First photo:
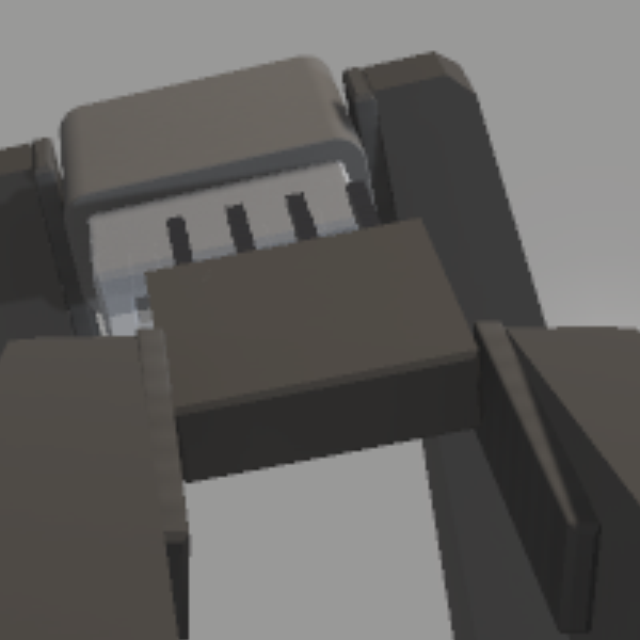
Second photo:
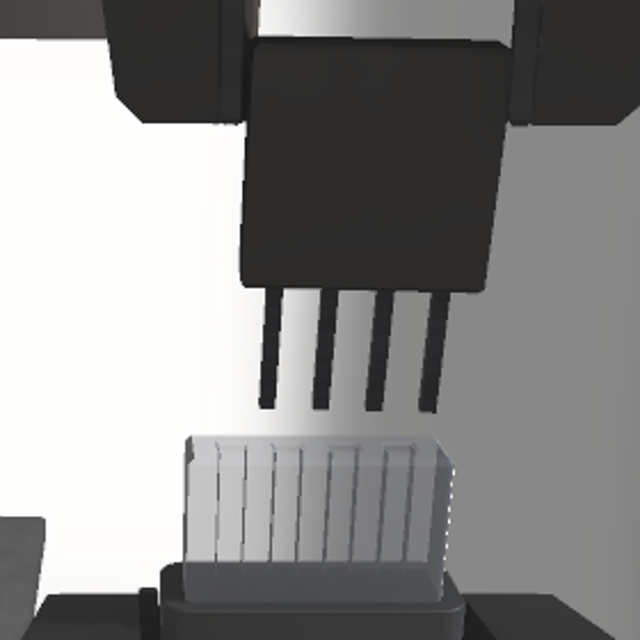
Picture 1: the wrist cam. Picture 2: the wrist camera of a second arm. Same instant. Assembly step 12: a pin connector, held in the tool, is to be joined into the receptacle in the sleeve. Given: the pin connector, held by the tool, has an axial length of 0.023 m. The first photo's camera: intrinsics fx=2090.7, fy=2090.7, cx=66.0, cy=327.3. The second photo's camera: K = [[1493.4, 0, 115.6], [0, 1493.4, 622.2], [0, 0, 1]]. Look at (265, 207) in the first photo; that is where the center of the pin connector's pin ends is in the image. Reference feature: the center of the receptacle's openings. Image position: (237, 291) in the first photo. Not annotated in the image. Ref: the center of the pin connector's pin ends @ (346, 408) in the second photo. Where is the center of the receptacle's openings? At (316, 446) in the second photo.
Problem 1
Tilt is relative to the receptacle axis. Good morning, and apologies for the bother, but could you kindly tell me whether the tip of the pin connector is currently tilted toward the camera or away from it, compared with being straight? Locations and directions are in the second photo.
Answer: Away
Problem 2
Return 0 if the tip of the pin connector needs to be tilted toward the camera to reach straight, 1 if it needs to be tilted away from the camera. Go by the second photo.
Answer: 0
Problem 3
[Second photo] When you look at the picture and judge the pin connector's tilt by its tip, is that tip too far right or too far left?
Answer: The tip is too far left.
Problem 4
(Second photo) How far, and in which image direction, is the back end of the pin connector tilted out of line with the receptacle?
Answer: 1.5° to the right
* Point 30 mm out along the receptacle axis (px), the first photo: (299, 562)
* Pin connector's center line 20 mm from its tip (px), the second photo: (376, 89)
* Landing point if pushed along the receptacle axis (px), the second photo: (345, 423)
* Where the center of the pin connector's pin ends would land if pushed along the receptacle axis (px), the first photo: (263, 200)
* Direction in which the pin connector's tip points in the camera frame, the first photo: [-0.06, -0.50, 0.86]
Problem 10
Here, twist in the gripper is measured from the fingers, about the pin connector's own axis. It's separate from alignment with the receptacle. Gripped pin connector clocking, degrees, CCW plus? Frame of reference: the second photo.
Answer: +9.9°
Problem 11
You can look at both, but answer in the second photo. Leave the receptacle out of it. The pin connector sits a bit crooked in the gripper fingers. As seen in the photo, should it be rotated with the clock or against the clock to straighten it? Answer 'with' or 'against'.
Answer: with
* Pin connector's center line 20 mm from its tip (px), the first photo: (321, 391)
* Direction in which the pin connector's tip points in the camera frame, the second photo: [-0.01, 0.88, 0.47]
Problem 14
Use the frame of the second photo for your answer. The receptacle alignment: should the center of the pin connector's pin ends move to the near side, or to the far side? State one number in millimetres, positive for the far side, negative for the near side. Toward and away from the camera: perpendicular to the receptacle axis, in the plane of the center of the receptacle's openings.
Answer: -5.6
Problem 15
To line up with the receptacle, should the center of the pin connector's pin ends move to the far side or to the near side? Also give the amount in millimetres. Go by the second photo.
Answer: Near side, 5.6 mm
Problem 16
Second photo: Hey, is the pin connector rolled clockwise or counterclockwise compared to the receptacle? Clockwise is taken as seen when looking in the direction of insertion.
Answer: Clockwise
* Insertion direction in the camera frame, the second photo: [0.00, 0.92, 0.40]
